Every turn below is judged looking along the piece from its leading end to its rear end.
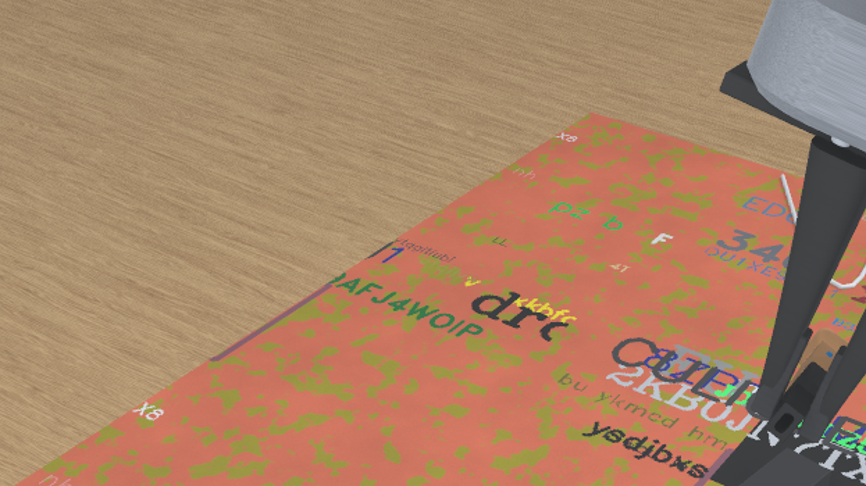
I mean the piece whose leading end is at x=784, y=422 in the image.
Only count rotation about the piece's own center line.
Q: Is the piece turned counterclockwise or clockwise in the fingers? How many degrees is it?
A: 13 deg clockwise
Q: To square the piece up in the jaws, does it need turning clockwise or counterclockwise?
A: Counterclockwise
